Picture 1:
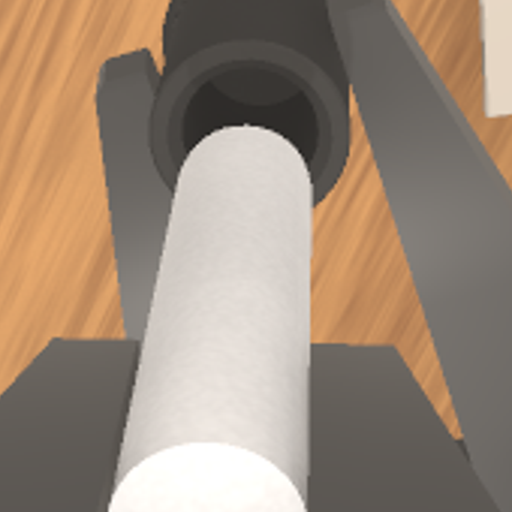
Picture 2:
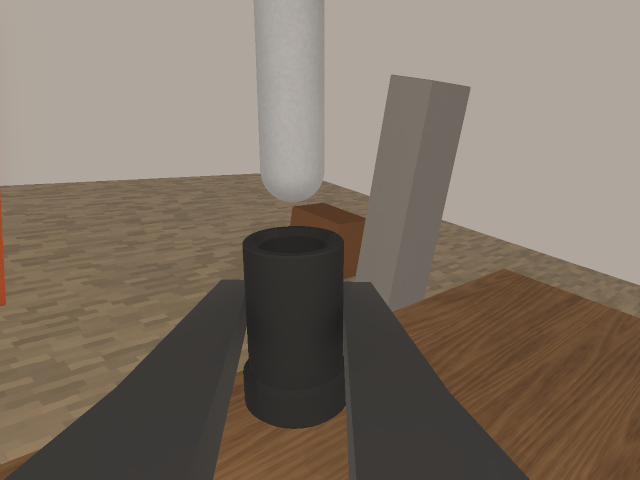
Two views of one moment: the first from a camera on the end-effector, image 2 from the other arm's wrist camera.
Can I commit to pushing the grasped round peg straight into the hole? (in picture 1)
Yes. It's lined up and straight, so guide it straight in.
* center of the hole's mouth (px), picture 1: (249, 137)
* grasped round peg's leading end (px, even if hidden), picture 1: (247, 167)
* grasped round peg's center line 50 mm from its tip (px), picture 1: (220, 408)
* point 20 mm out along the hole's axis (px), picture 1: (241, 210)
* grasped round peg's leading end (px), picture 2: (293, 201)
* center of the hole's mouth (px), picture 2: (293, 239)
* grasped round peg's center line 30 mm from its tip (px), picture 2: (290, 59)
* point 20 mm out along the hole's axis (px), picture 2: (291, 152)
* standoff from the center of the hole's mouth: 9.0 mm
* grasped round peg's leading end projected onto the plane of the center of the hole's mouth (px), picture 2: (294, 239)
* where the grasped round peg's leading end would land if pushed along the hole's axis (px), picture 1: (250, 135)
